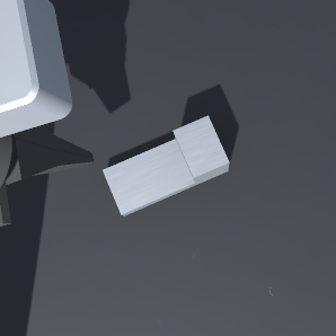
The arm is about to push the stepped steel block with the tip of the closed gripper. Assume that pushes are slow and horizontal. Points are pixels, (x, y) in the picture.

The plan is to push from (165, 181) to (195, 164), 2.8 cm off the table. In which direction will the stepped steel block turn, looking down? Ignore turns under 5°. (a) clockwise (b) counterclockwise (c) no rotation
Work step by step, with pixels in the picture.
In the picture, it goes mostly right.
The center of mass is at (179, 163). Projected to the push's height, it's at (177, 159).
The push's line passes below the center of mass.
Pushing right, below the center of mass, turns it counterclockwise.
Answer: b
